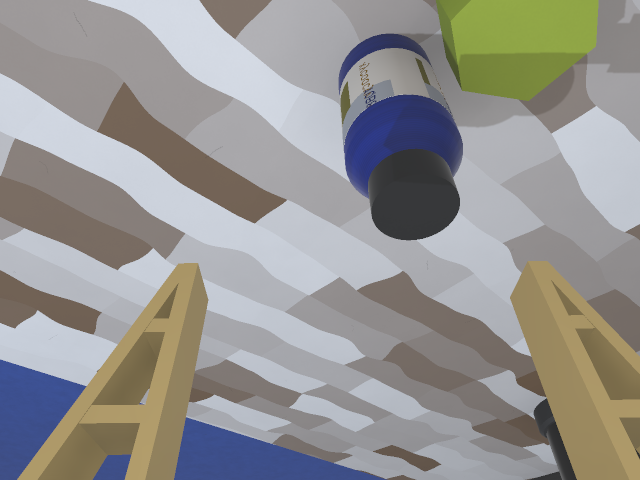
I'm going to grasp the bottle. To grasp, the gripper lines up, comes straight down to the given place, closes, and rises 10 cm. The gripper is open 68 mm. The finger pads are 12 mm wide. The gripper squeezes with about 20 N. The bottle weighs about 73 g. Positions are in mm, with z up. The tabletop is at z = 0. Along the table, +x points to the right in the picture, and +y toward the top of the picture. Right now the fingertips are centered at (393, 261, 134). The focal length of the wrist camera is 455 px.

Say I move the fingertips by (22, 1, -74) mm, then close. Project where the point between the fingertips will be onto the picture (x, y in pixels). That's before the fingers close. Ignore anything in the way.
(410, 104)

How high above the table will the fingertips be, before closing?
59 mm

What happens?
It slips out as the fingers close.

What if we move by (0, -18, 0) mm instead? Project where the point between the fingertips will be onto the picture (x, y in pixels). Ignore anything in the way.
(356, 328)
